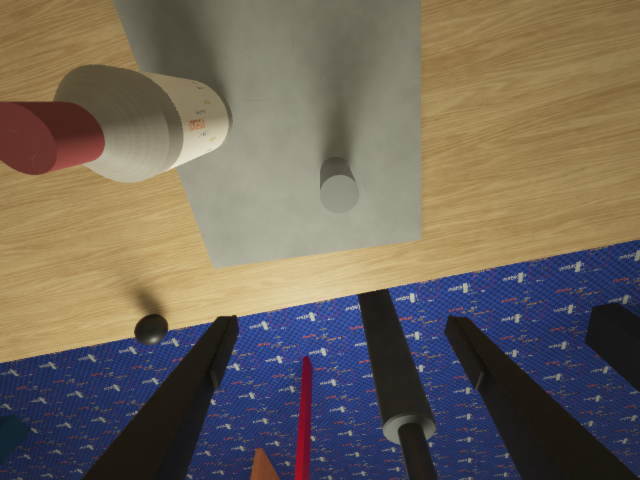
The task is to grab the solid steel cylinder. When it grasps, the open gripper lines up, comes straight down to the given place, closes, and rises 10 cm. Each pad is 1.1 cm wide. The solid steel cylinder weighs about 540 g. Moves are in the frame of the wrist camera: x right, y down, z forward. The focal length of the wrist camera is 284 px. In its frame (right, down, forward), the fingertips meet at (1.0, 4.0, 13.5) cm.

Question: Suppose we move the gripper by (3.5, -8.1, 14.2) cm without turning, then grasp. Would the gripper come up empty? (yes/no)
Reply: yes
